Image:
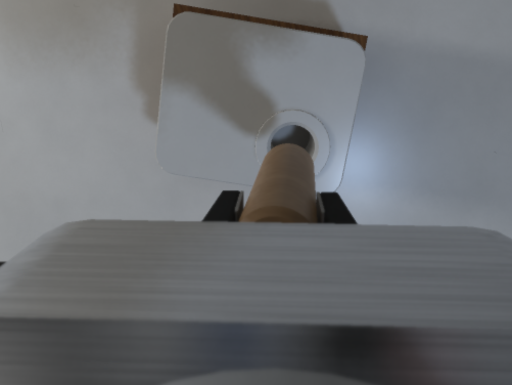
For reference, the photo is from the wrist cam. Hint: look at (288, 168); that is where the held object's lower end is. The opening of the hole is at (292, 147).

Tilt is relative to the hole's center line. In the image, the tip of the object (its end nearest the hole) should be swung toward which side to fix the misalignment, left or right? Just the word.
left

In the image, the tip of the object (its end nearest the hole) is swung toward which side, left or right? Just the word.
right

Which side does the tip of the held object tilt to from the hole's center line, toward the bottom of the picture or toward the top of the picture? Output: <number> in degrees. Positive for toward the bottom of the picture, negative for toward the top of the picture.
-0.3

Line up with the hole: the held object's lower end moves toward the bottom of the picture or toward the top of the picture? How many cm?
0.06 cm down
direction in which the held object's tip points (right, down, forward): [0.08, -0.27, 0.96]
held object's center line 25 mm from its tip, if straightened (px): (290, 184)
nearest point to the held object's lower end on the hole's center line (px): (298, 169)
